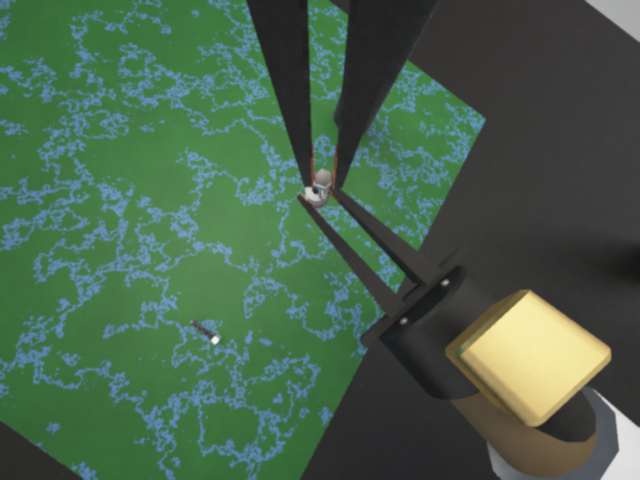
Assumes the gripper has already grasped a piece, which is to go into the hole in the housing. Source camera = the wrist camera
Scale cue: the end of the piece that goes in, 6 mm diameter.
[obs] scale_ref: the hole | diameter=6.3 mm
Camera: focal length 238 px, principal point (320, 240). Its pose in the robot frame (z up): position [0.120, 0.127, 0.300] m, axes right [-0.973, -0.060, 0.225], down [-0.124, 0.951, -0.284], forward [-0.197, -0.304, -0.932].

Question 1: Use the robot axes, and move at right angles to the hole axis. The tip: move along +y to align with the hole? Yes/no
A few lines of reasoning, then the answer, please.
Move right ≈ -4.1 mm, along [-0.97, -0.06, 0.23]
Move down in the image ≈ -4.3 mm, along [-0.12, 0.95, -0.28]
y: -4.1 × -0.06 + -4.3 × 0.95 = -3.8 mm
Final answer: No

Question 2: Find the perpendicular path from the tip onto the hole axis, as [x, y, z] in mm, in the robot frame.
[4.5, -3.8, 0.2]

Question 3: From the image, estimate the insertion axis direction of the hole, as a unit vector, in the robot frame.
[-0.20, -0.30, -0.93]

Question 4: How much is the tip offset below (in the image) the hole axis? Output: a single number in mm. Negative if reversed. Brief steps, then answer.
Tip at (322, 195), hole at (316, 189)
Gap along the axis ≈ 2.2 mm
Pushed straight in, it lands at (322, 196)
Its miss has a component of 6.3 px down in the image
Scale that way ≈ 1.48 px/mm
Offset = 6.3 / 1.48 = 4.3 mm
Final answer: +4.3

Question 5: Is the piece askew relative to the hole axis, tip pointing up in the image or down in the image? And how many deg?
Down, 3°

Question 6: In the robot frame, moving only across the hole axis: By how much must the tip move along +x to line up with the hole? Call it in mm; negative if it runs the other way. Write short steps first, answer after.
Move right ≈ -4.1 mm, along [-0.97, -0.06, 0.23]
Move down in the image ≈ -4.3 mm, along [-0.12, 0.95, -0.28]
x: -4.1 × -0.97 + -4.3 × -0.12 = 4.5 mm
Final answer: +4.5

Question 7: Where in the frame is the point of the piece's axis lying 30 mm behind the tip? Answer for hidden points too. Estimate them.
(323, 181)

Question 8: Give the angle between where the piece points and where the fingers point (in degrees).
18°

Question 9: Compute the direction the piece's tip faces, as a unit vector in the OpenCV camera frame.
[0.00, 0.06, 1.00]

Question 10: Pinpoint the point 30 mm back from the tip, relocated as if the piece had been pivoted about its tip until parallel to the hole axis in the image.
(323, 184)
